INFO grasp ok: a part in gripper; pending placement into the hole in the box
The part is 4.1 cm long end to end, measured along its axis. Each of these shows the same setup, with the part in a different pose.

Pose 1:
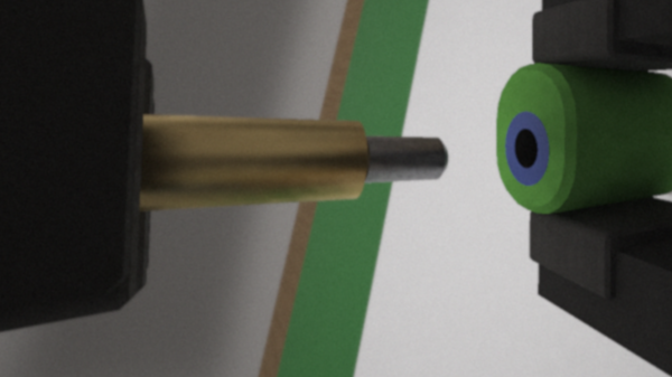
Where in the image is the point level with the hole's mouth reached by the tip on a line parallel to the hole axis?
(522, 153)

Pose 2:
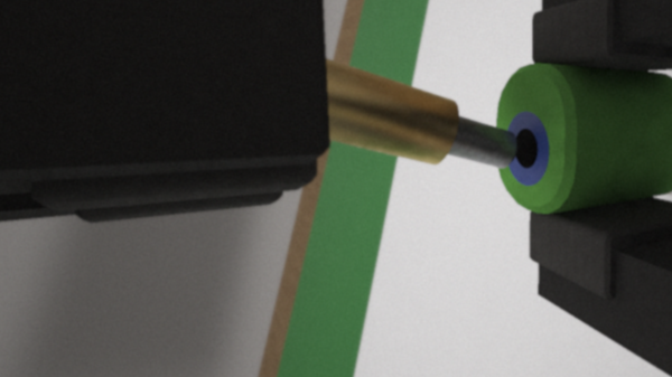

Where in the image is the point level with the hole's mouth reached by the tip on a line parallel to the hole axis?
(519, 150)

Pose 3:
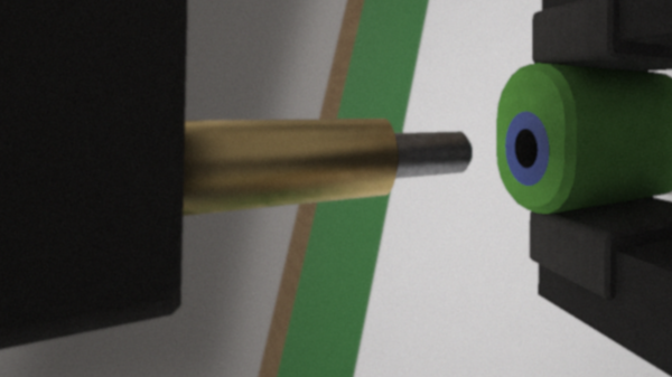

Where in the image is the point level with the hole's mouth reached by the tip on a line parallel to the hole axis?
(526, 148)

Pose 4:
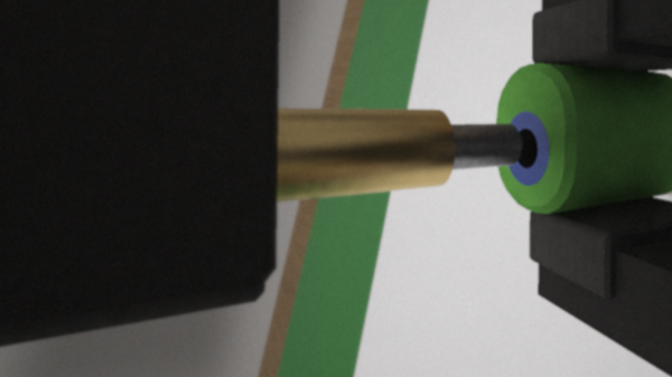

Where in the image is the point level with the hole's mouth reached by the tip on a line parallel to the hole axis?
(543, 142)

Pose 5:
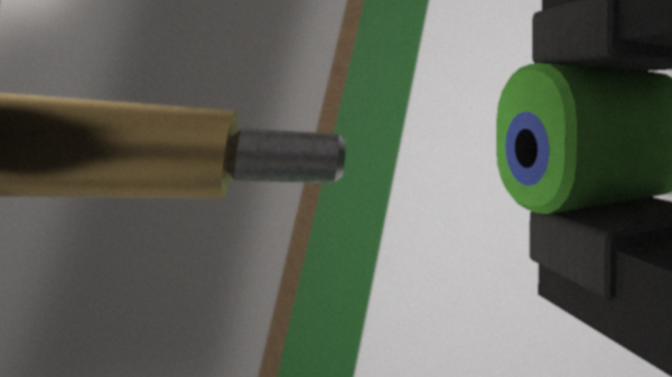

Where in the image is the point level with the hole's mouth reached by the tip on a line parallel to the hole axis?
(525, 148)

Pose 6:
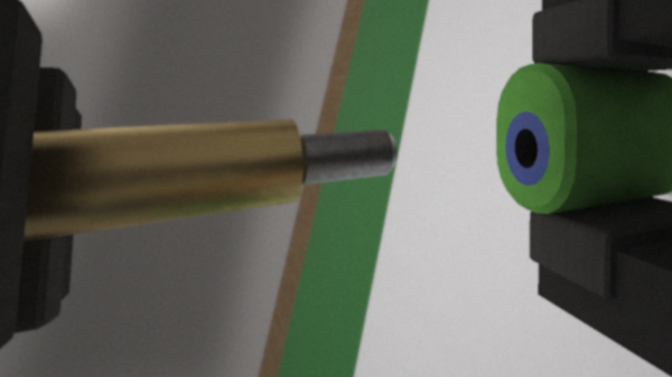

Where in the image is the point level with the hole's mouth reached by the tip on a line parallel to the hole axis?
(520, 144)

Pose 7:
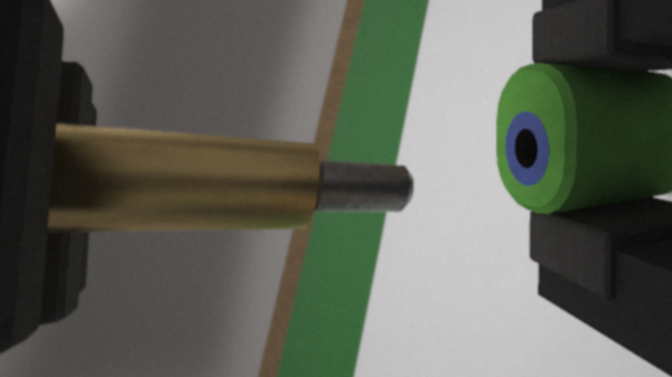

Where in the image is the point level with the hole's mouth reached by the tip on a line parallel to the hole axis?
(530, 176)
